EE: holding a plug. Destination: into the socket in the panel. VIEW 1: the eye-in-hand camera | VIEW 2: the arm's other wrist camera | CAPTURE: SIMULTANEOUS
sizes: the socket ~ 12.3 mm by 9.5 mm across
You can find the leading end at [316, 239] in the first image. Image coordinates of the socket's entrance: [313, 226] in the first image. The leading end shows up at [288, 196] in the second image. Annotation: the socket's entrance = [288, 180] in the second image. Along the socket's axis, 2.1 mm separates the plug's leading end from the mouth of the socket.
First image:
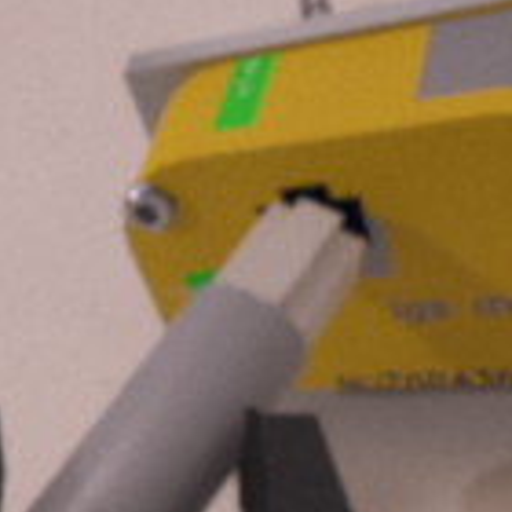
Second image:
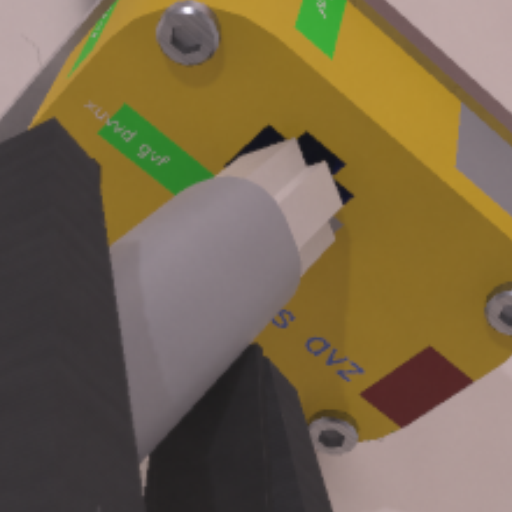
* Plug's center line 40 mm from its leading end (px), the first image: [126, 500]
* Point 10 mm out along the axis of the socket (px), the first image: [297, 286]
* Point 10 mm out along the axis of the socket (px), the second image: [275, 234]
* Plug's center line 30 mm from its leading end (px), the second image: [168, 307]
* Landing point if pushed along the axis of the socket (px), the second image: [291, 186]
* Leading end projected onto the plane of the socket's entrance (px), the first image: [319, 227]
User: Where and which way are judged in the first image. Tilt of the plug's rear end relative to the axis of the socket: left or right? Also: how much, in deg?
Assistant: Left, 17 degrees
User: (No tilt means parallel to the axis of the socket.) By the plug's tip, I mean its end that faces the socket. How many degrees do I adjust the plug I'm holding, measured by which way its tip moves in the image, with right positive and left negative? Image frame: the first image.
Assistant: -17°
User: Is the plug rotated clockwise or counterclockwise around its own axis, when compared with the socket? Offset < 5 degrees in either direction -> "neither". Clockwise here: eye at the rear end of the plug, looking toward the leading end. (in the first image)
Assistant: Clockwise
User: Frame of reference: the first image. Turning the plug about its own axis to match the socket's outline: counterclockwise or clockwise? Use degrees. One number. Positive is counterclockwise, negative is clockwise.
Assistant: 21
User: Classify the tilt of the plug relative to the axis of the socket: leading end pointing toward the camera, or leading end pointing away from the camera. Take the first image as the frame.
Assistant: Toward
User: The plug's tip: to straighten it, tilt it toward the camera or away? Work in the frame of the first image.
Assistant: Away, by 7°.
